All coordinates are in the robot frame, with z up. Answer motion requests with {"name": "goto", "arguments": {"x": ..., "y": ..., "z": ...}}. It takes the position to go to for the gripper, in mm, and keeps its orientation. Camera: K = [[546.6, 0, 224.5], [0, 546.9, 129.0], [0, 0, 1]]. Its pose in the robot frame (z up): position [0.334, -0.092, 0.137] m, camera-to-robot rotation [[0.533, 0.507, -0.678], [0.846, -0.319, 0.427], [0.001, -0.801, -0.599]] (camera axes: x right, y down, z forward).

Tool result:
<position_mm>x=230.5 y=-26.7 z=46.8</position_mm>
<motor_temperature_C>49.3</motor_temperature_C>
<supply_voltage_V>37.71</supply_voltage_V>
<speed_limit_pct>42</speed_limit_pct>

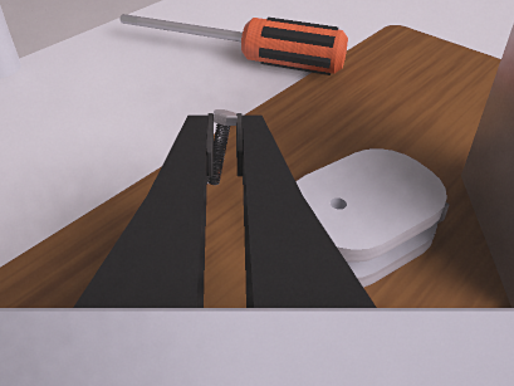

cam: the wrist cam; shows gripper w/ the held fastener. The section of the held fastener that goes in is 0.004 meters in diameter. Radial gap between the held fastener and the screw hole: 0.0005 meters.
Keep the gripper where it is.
{"name": "goto", "arguments": {"x": 230.5, "y": -26.7, "z": 46.8}}

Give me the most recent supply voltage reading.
37.71 V
